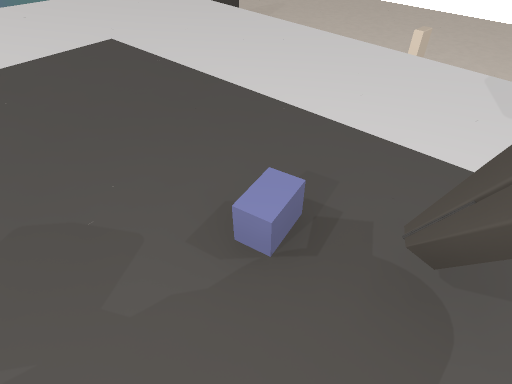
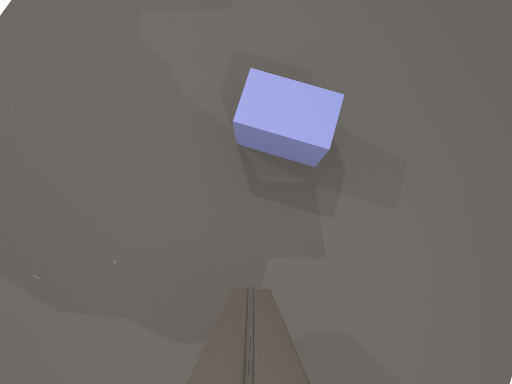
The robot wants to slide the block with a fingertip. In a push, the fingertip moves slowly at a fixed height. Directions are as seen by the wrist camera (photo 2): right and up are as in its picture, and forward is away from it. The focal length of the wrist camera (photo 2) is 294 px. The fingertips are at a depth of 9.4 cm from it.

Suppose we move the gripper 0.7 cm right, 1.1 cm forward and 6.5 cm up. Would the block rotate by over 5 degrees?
Yes.
